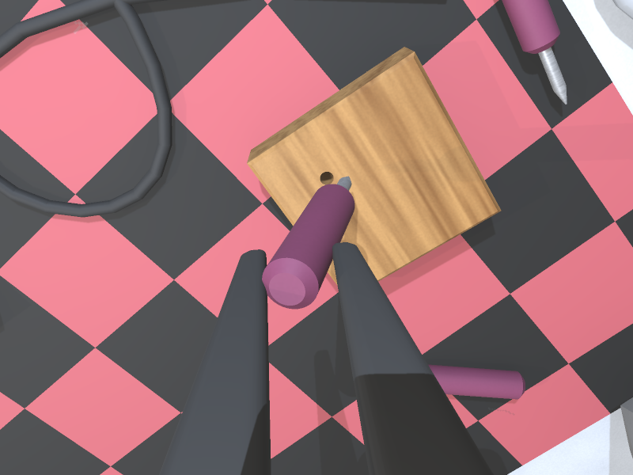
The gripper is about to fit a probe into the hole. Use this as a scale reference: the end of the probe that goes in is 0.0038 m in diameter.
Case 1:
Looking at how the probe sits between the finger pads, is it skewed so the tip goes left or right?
right

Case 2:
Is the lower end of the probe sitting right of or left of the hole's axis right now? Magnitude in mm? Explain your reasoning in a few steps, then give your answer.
Tip at (348, 177), hole at (326, 178)
Gap along the axis ≈ 7.9 mm
Pushed straight in, it lands at (346, 168)
Its miss has a component of 20.9 px right
Scale that way ≈ 3.3 px/mm
Offset = 20.9 / 3.3 = 6.3 mm
=> 6.3 mm right

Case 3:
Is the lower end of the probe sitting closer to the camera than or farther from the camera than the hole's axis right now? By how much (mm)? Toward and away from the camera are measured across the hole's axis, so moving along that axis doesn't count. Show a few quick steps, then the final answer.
Tip at (348, 177), hole at (326, 178)
Gap along the axis ≈ 7.9 mm
Pushed straight in, it lands at (346, 168)
Its miss has a component of 4.8 px closer to the camera
Scale that way ≈ 3.15 px/mm
Offset = 4.8 / 3.15 = 1.5 mm
=> 1.5 mm closer

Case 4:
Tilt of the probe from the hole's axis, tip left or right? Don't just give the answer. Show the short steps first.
Tip at (348, 177)
50 mm back along its center line: (306, 254)
If it were straight, that would be at (370, 254)
The difference has a component of 62.9 px left
At about 4.9 px/mm, that's 62.9 / 4.9 = 12.8 mm
Its rear end leans asin(12.8 / 50) = 15° that way, so its tip points right
=> right

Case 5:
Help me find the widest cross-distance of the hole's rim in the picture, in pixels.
14

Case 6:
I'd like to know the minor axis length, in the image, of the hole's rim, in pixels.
13

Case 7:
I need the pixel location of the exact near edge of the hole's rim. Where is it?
(325, 171)

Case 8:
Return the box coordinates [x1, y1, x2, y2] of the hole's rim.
[319, 171, 333, 184]

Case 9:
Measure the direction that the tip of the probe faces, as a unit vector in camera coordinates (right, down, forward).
[0.23, -0.42, 0.88]

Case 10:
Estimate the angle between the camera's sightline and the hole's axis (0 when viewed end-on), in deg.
18
